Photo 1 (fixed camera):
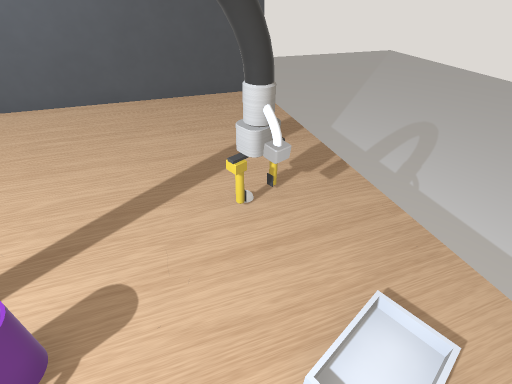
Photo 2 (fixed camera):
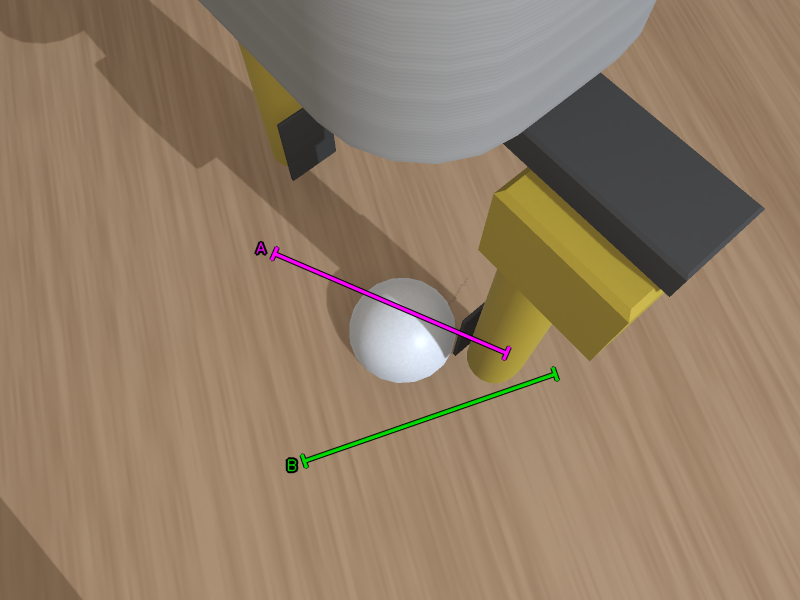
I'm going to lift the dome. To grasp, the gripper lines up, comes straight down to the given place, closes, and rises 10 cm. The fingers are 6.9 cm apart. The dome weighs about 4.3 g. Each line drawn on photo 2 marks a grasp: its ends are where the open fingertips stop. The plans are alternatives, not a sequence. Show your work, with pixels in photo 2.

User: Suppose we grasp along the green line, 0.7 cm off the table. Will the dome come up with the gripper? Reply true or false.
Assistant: Open fingertips: [304, 461] and [555, 374]
Way in: clear.
Between the pads: nothing. They close 0.6 cm to the side of it.
Answer: false

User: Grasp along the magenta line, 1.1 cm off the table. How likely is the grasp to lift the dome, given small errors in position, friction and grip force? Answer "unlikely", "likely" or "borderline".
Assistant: Open fingertips: [274, 253] and [506, 353]
Way in: clear.
The fingers overlap it by 0.4 cm from their tips.
They meet a corner or a slope.
That's too steep for friction to hold.
Answer: unlikely
